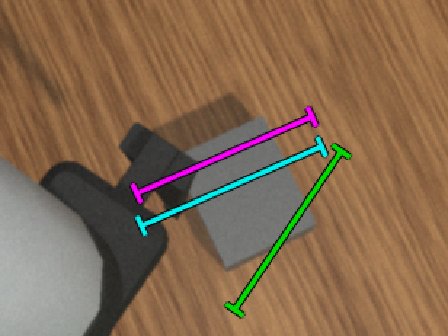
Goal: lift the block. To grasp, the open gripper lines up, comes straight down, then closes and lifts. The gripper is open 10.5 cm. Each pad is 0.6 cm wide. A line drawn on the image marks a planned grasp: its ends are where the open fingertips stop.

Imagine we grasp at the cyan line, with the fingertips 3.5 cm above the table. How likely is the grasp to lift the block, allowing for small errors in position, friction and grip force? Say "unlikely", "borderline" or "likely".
unlikely
